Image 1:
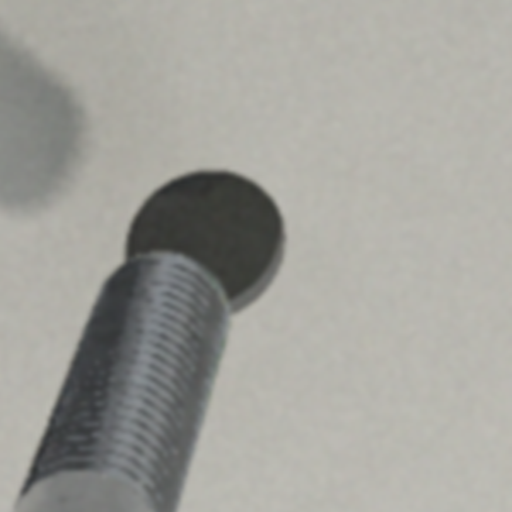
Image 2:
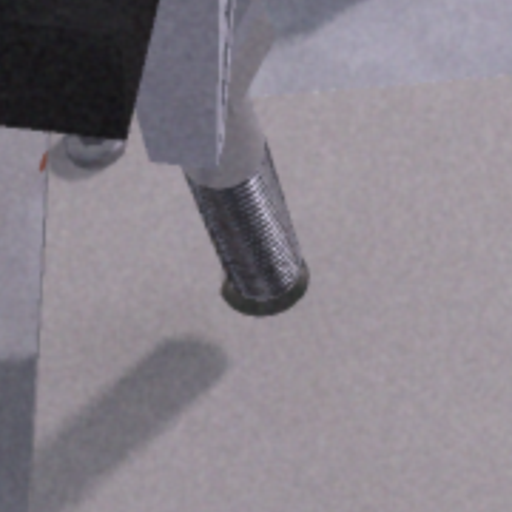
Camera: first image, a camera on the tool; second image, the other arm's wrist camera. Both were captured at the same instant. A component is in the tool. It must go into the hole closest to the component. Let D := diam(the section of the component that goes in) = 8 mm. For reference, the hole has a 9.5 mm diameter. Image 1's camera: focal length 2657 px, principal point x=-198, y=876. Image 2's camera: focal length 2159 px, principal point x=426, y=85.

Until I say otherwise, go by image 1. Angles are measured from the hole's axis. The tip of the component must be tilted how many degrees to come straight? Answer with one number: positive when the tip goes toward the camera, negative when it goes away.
+5°
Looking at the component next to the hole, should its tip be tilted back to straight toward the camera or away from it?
Its tip should be tilted back toward the camera.
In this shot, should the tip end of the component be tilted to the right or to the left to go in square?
It should be tilted to the left.
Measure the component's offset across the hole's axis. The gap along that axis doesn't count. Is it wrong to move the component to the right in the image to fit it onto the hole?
No
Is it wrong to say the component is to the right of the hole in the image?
Yes
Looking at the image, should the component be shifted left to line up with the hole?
No
